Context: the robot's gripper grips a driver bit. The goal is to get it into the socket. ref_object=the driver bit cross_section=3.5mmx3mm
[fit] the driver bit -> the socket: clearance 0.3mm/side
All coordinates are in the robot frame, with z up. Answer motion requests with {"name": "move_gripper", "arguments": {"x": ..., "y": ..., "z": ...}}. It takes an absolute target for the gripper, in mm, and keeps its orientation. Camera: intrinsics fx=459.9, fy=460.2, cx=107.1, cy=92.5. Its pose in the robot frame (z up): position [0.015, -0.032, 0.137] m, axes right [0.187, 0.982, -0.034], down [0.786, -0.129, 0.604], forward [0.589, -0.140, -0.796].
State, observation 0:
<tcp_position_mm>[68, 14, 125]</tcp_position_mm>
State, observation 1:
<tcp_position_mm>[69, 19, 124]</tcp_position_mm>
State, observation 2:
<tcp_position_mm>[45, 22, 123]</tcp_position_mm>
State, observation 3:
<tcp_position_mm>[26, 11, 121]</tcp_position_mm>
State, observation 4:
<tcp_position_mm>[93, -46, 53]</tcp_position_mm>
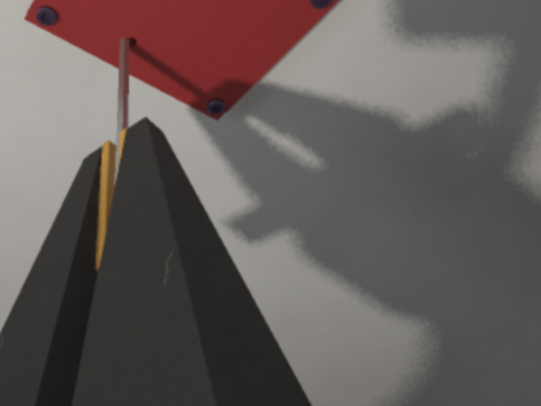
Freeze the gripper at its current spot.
{"name": "move_gripper", "arguments": {"x": 93, "y": -46, "z": 53}}
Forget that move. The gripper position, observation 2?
[45, 22, 123]
